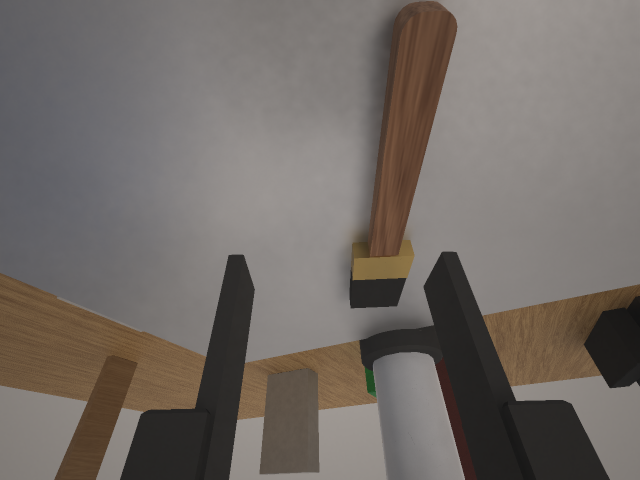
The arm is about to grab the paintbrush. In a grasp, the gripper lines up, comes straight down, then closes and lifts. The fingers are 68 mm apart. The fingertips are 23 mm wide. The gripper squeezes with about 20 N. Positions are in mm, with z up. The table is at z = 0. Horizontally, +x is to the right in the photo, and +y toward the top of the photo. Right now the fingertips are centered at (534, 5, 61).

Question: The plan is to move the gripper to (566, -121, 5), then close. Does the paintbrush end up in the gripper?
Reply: Yes.

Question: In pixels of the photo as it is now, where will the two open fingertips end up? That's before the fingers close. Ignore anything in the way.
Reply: (325, 299) and (407, 298)

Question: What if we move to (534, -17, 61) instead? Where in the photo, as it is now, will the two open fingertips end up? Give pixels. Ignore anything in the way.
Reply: (259, 299) and (416, 296)

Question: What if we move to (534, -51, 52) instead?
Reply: (271, 314) and (396, 312)
